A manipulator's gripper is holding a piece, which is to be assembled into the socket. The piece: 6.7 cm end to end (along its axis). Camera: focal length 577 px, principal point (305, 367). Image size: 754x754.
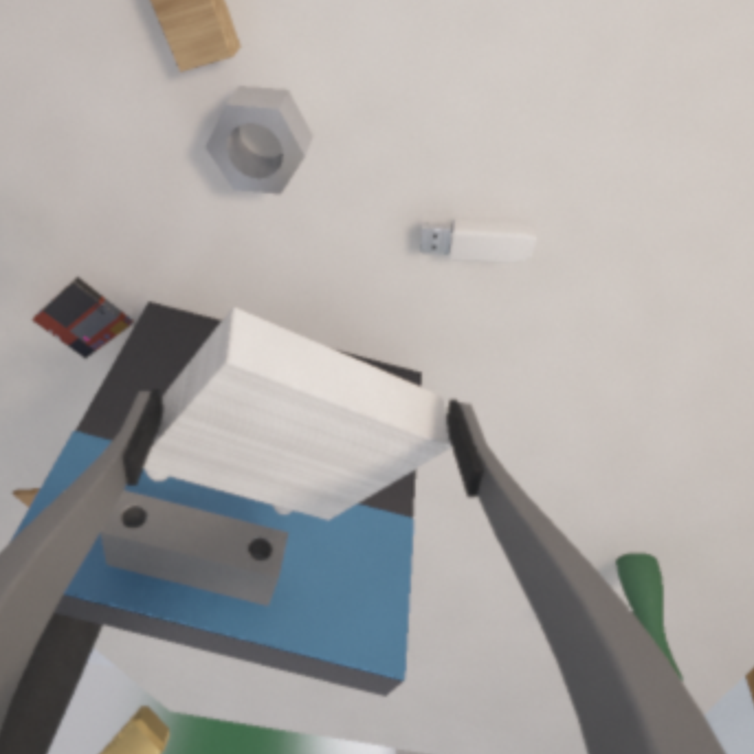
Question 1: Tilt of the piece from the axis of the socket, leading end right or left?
left

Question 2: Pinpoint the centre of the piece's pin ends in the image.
(222, 487)

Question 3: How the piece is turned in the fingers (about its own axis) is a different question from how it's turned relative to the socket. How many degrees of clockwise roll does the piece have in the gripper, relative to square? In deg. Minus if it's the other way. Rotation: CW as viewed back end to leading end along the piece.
-1

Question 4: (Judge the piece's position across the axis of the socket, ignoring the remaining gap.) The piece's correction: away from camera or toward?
Toward the camera.

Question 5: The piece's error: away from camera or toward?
Away from the camera.

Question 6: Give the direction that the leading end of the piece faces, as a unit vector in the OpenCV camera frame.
[-0.54, 0.51, 0.67]

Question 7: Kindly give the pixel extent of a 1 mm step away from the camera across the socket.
2.9

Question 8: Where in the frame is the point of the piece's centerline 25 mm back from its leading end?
(261, 454)

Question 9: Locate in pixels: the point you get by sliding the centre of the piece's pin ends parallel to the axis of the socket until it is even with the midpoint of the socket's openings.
(218, 516)

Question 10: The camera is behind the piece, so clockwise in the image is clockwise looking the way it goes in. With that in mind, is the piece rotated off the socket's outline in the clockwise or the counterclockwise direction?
It's rotated off in the counterclockwise direction.

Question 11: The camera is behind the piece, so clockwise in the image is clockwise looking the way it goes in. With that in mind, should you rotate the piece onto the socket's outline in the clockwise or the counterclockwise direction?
Rotate it in the clockwise direction.

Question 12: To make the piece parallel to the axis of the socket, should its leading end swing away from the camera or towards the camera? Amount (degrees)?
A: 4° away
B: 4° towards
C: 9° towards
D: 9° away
B

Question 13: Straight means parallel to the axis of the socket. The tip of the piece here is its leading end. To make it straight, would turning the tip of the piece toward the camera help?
Yes

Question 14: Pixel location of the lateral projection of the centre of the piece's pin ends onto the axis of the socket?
(199, 503)

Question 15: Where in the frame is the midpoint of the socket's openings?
(197, 532)

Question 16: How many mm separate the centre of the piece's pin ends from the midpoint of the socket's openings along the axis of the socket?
19.7 mm

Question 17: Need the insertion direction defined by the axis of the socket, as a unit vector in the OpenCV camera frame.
[-0.18, 0.65, 0.74]
